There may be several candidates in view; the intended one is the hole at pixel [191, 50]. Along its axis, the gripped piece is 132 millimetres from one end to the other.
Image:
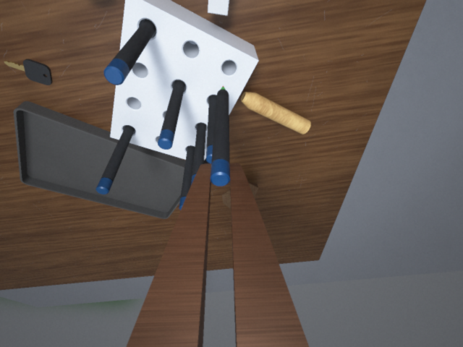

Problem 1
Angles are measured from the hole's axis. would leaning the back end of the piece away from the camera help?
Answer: yes
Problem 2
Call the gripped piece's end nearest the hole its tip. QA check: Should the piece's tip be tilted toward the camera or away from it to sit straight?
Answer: The tip should be tilted 4° toward the camera.
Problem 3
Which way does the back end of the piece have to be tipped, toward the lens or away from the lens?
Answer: Away from the lens
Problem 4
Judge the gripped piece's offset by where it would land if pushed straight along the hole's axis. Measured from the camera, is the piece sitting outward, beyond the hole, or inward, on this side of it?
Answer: Outward
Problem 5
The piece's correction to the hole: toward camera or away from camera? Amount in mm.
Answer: Toward camera, 25 mm.
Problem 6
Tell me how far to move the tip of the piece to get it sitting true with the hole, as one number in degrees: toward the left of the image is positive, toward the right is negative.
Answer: 2°
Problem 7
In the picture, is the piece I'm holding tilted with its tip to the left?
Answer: No
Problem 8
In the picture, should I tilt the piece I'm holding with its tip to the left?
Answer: Yes
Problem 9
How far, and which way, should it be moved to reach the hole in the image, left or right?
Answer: 33 mm left
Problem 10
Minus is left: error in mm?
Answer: 33 mm
